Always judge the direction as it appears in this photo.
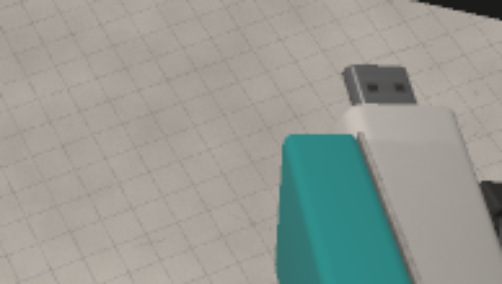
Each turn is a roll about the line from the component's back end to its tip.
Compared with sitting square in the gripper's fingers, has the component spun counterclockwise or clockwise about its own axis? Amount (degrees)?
clockwise, 19°

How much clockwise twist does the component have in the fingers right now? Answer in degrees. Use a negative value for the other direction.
19
